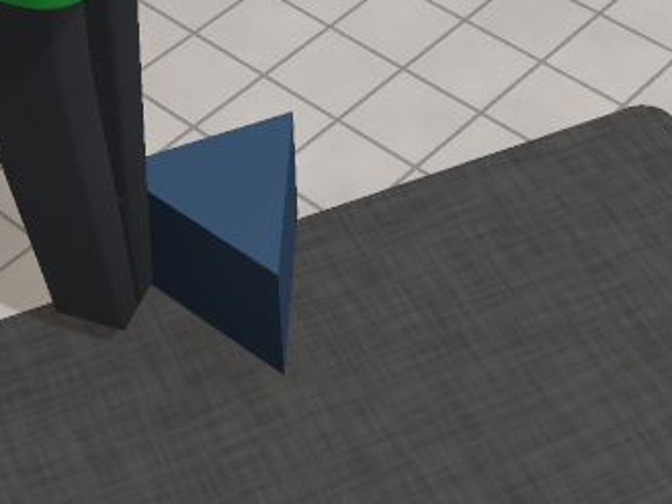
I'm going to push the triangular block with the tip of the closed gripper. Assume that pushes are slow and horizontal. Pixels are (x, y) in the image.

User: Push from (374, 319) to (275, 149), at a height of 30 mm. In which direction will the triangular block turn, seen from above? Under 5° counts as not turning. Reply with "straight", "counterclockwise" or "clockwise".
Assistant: counterclockwise

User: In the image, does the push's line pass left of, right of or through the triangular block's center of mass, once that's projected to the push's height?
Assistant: Right of it

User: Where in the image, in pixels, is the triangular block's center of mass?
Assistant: (231, 234)

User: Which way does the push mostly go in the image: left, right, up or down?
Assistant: up
